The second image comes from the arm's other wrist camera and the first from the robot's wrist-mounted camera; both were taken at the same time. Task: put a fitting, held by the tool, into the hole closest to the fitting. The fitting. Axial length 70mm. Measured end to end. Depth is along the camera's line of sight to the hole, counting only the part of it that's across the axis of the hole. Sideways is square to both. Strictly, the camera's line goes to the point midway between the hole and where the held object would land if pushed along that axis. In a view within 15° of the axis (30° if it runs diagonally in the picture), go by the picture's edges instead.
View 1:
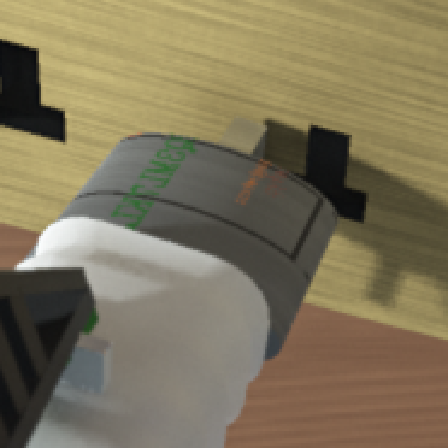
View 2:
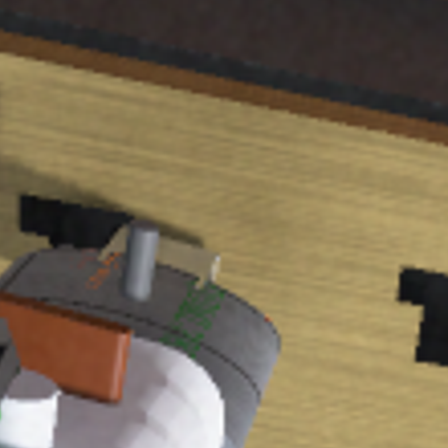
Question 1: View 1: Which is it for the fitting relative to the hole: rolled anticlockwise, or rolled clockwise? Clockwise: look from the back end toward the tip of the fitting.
Clockwise
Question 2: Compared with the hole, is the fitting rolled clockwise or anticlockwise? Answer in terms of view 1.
Clockwise
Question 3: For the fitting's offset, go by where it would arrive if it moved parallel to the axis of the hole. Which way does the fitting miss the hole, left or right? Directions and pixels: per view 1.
left
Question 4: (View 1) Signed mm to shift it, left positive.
-9.8 mm
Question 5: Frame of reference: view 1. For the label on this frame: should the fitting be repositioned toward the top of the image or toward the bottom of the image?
Bottom
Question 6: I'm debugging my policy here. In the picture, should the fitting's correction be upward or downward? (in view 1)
Downward
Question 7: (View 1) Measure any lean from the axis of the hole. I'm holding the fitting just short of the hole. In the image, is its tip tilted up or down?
Up
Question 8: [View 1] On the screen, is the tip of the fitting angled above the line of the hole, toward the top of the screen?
Yes
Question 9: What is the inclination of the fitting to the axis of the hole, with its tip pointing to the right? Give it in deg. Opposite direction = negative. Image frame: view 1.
-1
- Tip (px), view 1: (248, 154)
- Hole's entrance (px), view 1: (325, 171)
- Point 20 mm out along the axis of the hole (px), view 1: (281, 232)
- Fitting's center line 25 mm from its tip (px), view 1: (187, 254)
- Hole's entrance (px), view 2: (76, 253)
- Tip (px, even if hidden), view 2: (165, 282)
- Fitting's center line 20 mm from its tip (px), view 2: (123, 350)
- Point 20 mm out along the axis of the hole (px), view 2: (31, 340)
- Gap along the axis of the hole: 2.1 mm
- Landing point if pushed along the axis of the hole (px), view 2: (168, 273)
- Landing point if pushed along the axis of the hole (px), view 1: (253, 149)
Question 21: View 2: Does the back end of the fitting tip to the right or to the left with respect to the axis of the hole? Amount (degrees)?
4° left
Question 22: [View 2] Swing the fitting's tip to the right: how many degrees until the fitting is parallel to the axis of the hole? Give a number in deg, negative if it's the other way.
-4
